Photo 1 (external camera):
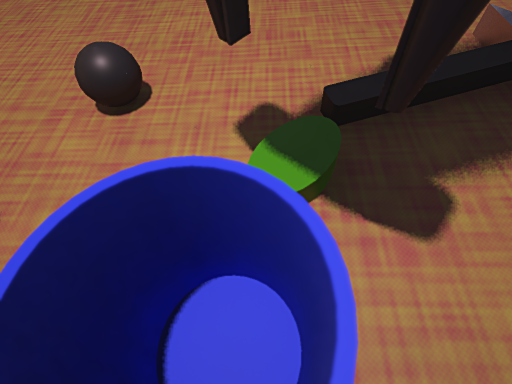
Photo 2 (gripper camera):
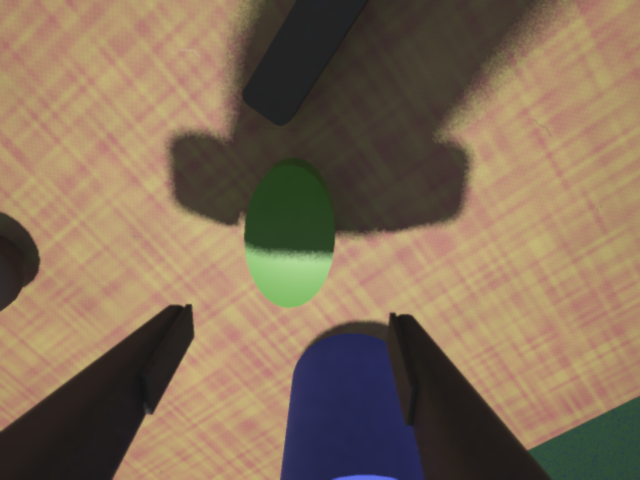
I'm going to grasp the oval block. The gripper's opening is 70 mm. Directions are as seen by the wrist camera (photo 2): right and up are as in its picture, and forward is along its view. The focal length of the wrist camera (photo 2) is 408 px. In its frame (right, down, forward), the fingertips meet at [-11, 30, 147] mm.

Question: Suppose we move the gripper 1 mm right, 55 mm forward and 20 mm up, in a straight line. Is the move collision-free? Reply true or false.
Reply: true

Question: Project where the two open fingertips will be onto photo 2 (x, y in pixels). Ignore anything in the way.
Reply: [229, 257] and [371, 263]

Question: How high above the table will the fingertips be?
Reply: 29 mm

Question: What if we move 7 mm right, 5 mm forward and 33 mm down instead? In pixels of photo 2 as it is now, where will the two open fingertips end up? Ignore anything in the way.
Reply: [215, 407] and [403, 415]

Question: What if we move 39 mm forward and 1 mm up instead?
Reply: [220, 300] and [373, 306]
